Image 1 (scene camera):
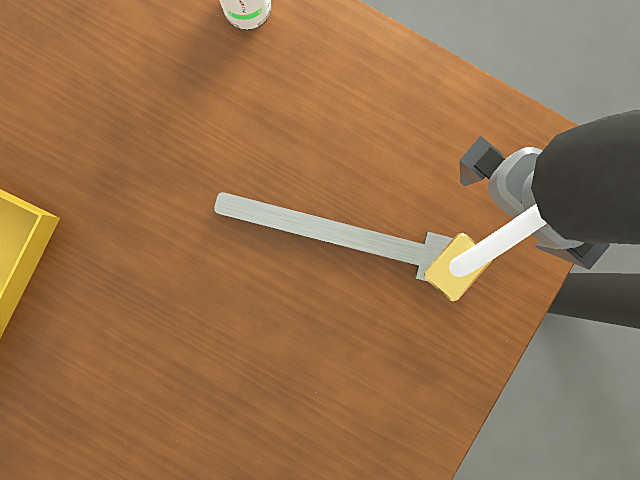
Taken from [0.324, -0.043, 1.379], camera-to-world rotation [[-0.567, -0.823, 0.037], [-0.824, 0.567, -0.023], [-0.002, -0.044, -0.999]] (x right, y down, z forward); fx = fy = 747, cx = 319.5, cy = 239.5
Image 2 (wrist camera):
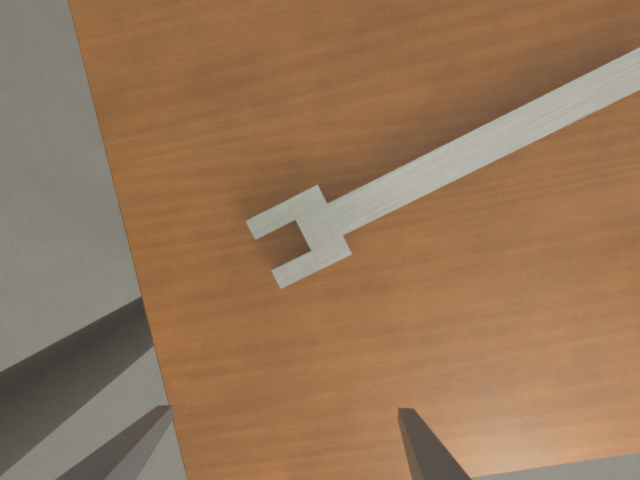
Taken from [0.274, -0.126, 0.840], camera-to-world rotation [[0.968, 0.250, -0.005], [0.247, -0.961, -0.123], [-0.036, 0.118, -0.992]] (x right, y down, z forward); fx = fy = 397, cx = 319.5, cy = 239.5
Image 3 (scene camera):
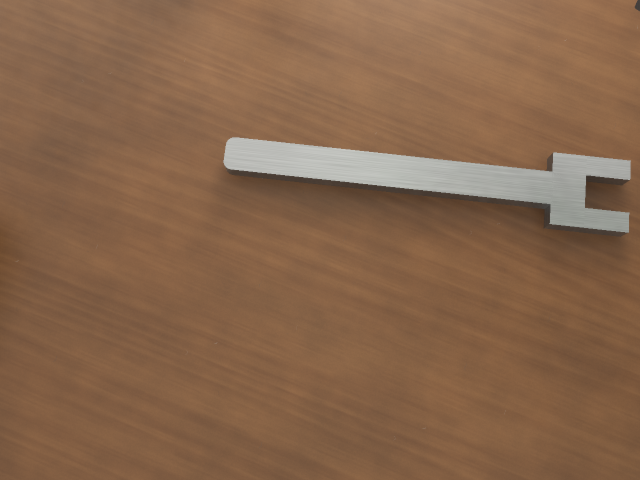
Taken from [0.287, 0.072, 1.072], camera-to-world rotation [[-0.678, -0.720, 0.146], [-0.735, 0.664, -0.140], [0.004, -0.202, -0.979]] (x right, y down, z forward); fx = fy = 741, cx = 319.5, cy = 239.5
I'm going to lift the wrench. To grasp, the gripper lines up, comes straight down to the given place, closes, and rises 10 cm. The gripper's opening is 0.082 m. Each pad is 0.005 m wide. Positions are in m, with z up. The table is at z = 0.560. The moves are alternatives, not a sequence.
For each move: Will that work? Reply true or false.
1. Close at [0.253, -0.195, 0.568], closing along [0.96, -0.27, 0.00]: false
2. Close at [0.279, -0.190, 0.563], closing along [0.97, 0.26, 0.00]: false
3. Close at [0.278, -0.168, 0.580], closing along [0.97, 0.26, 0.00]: false
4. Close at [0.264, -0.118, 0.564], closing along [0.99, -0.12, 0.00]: false
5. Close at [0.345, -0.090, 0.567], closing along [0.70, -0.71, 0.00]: true
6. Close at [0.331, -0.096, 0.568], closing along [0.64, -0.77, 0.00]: true
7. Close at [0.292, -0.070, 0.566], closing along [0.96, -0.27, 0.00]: false
